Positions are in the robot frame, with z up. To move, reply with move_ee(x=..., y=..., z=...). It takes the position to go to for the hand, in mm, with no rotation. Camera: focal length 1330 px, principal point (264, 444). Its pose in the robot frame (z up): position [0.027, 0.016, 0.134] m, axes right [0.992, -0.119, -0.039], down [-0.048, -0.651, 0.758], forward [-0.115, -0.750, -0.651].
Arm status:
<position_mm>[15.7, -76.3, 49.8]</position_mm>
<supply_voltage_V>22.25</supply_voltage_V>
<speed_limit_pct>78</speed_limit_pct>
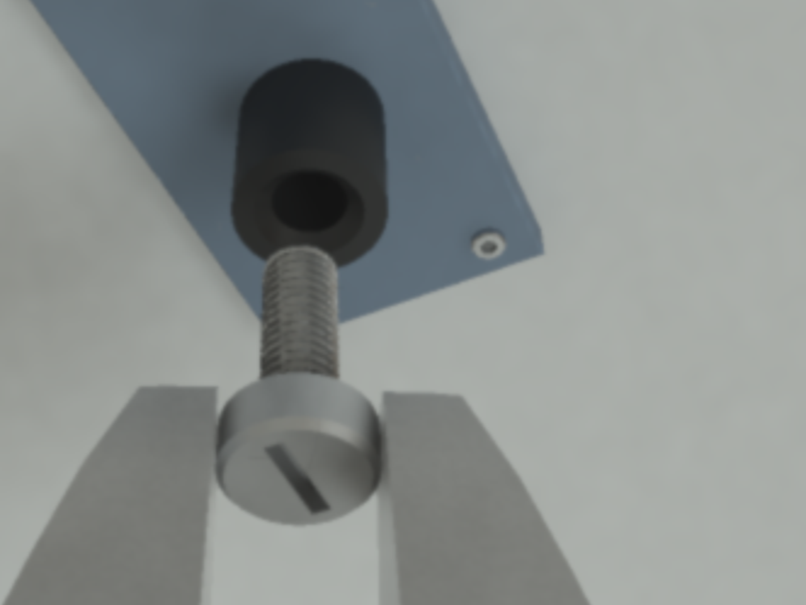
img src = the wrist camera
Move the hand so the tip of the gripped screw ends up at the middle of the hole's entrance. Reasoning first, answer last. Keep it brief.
Now at [15.7, -76.3, 49.8]
Move by [1.0, 1.6, -7.6]
x: 15.7 + 1.0 = 16.7
y: -76.3 + 1.6 = -74.7
z: 49.8 - 7.6 = 42.2
=> move_ee(x=16.7, y=-74.7, z=42.2)
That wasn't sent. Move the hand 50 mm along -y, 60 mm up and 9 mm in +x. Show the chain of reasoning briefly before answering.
Now at [15.7, -76.3, 49.8]
Move by [9.0, -50.0, 60.0]
x: 15.7 + 9.0 = 24.7
y: -76.3 - 50.0 = -126.3
z: 49.8 + 60.0 = 109.8
=> move_ee(x=24.7, y=-126.3, z=109.8)
